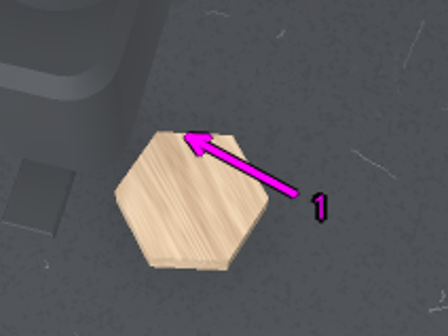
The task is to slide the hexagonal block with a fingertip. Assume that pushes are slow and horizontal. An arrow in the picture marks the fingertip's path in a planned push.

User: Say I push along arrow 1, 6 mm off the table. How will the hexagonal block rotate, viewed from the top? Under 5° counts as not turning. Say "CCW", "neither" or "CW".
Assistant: CCW

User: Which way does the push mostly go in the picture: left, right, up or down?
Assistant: left

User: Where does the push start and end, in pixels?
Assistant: From (294, 194) to (189, 137)
